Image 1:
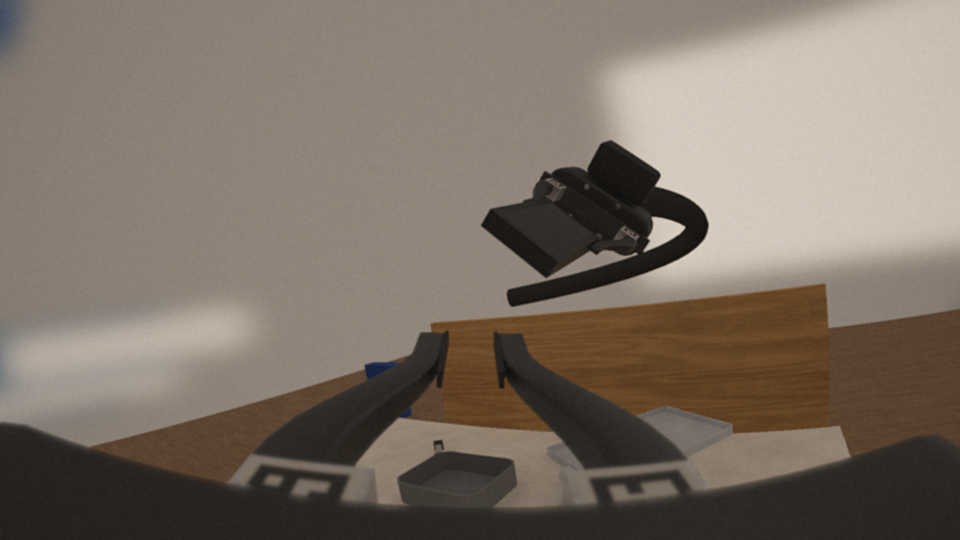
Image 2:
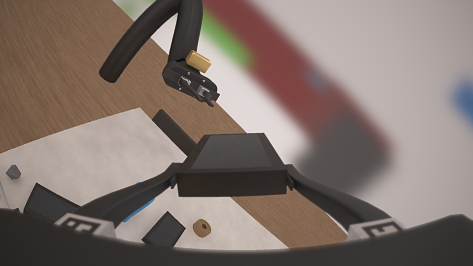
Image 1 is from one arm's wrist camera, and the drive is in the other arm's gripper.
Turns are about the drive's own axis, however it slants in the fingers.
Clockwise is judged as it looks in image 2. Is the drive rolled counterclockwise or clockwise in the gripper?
counterclockwise

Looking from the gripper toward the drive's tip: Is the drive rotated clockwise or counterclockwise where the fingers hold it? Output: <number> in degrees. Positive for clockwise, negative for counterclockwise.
-3

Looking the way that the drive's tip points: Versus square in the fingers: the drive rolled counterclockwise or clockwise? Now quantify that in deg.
3 degrees counterclockwise

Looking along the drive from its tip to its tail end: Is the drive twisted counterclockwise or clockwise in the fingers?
clockwise
